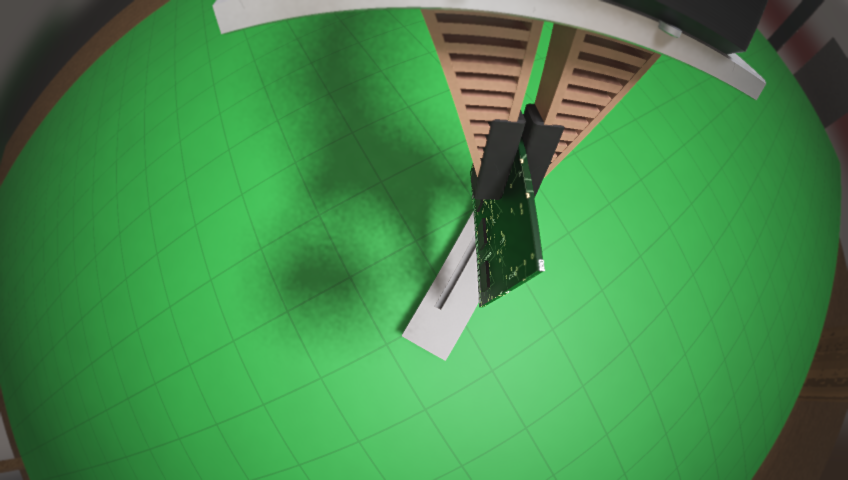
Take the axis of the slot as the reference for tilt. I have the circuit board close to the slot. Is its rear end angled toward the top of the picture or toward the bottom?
Top
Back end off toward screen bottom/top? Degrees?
Toward screen top, 4°
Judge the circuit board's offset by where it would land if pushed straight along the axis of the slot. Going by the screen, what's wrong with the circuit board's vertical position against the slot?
It's high
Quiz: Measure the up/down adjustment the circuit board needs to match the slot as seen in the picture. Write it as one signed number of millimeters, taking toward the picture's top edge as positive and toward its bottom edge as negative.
-1 mm
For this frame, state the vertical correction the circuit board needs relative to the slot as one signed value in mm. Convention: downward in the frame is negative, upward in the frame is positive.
-1 mm
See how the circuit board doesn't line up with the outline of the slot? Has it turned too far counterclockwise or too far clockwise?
counterclockwise
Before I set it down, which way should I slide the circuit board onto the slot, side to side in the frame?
Right
